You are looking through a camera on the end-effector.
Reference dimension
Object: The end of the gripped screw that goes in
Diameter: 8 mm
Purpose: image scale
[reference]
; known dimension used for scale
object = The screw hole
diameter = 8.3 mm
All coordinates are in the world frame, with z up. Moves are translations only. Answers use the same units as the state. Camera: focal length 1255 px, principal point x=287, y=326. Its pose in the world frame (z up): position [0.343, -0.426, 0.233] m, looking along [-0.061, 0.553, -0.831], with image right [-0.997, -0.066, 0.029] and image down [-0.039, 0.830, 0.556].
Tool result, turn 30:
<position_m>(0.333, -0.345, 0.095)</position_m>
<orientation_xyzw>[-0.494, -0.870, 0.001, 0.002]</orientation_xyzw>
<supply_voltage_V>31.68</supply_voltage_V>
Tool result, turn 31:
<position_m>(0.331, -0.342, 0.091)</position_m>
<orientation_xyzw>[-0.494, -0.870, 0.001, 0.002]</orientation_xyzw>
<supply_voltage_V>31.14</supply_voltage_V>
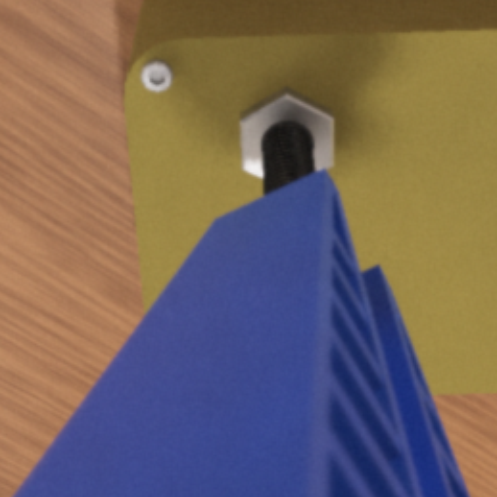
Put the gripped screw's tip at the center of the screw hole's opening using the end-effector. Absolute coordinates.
(0.331, -0.342, 0.091)
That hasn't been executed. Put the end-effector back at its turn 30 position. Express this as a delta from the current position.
(0.002, -0.003, 0.004)
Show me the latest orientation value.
[-0.494, -0.870, 0.001, 0.002]
